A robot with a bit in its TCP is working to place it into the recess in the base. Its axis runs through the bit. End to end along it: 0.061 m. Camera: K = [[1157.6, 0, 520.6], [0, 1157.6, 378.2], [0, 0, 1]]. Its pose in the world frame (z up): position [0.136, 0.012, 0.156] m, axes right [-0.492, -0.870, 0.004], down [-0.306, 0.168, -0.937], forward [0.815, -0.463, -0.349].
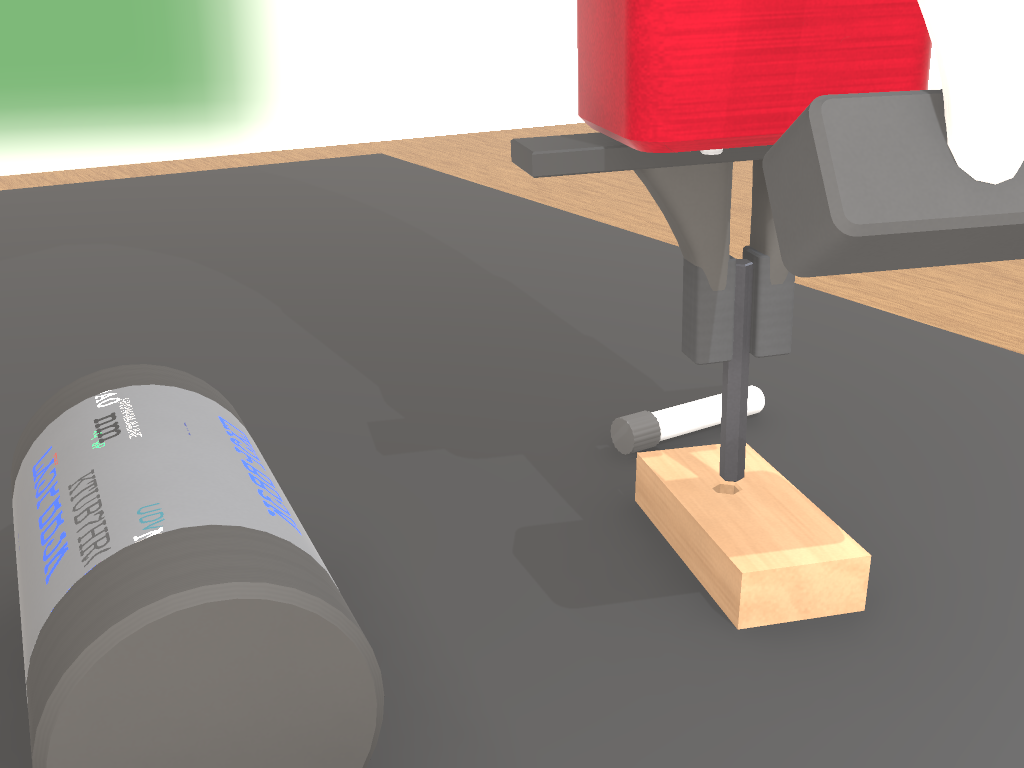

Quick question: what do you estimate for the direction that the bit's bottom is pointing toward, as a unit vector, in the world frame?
[-0.01, -0.04, -1.00]
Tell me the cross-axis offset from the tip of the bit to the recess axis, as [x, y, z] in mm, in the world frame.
[1.9, 0.1, 0.0]
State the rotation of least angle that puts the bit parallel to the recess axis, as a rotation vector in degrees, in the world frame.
[2, 0, 0]
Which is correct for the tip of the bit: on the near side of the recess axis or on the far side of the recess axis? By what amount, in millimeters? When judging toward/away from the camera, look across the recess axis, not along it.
1.3 mm to the near side
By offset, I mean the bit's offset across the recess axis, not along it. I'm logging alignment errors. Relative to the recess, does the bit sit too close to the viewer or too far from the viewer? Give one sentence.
It sits too close to the viewer.
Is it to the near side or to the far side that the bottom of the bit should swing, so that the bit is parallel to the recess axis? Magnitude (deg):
1° to the near side
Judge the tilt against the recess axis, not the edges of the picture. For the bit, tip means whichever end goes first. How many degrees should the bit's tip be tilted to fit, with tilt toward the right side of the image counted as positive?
-2°
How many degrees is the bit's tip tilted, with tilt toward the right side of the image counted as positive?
2°
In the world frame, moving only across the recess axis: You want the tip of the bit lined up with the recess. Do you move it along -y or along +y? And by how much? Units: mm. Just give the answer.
0.1 mm +y
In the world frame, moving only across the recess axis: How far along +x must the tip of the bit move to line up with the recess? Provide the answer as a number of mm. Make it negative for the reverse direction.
1.9
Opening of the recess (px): (726, 487)
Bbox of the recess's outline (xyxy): [713, 481, 739, 493]
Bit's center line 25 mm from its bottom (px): (734, 393)
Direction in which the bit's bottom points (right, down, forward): [0.03, 0.93, 0.36]
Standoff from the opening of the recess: 3.8 mm
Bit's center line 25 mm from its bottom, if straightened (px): (738, 392)
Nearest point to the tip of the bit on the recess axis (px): (727, 475)
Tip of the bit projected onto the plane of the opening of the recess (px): (730, 490)
